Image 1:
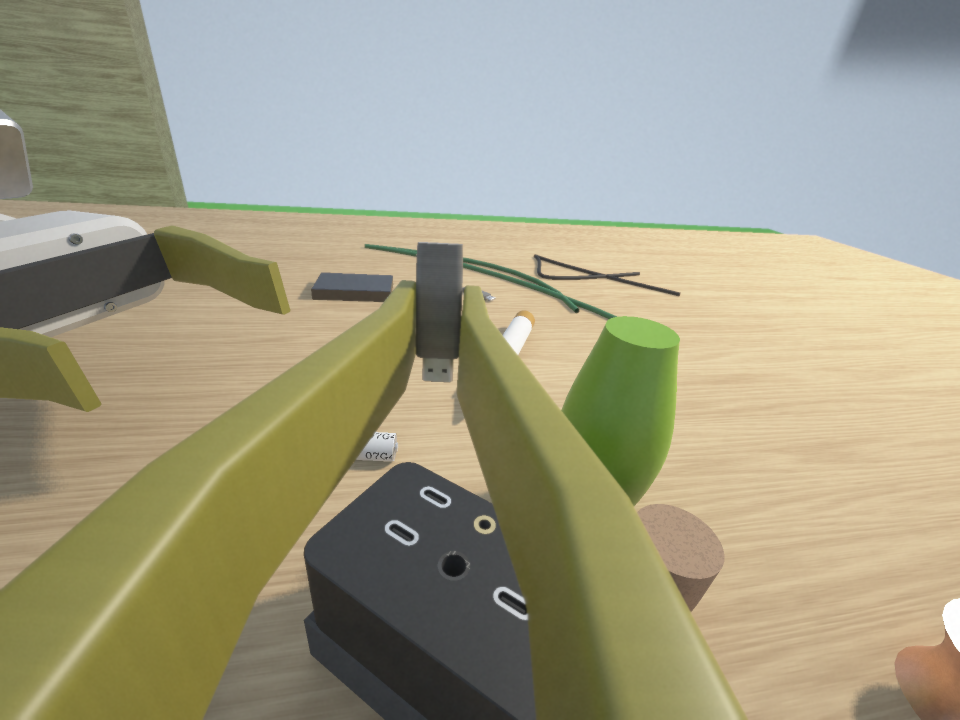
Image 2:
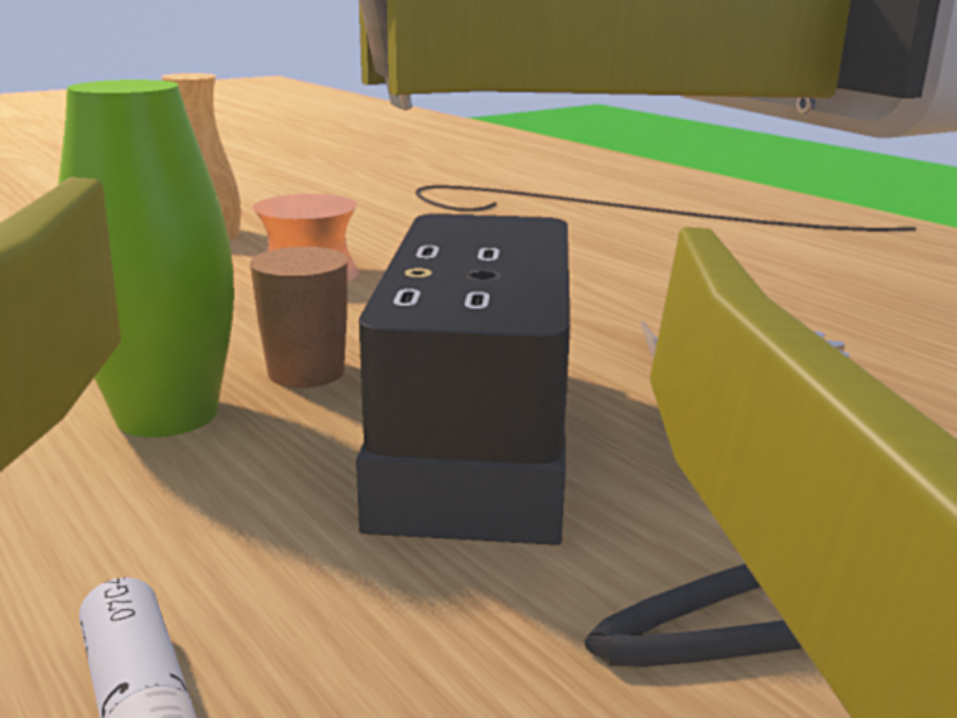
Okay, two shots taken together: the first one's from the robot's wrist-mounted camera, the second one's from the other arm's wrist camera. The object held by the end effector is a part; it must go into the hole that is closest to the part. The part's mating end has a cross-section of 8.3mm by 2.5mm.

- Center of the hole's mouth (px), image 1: [435, 496]
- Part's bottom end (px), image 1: [437, 380]
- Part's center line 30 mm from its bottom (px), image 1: [439, 267]
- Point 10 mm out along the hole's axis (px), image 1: [436, 473]
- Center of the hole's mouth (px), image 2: [407, 297]
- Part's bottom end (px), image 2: [401, 106]
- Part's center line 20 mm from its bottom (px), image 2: [381, 8]
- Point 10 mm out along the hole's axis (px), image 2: [406, 255]
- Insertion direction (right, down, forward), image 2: [-0.01, 0.92, 0.40]
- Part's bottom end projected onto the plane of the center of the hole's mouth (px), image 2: [405, 299]
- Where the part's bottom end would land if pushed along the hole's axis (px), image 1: [432, 494]

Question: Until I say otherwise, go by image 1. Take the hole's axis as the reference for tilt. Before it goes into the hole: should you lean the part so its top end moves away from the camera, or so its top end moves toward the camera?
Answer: toward

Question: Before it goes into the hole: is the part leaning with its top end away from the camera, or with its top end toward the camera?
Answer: away

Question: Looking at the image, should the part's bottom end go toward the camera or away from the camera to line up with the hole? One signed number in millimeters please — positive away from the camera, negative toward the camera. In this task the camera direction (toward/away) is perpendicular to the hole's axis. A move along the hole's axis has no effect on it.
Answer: -0.9

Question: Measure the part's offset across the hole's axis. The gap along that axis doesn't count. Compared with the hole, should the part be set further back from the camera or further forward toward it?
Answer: Further forward

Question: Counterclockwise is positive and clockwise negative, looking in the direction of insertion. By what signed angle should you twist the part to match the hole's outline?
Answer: -31°

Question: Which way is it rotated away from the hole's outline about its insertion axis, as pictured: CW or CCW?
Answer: CCW

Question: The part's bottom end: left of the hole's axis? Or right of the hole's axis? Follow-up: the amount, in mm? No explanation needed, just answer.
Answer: Left, 0.9 mm

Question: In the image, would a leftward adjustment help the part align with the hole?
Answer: No

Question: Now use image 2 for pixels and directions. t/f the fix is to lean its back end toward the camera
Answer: false

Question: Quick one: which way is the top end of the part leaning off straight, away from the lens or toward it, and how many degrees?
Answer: Toward the lens, 7°
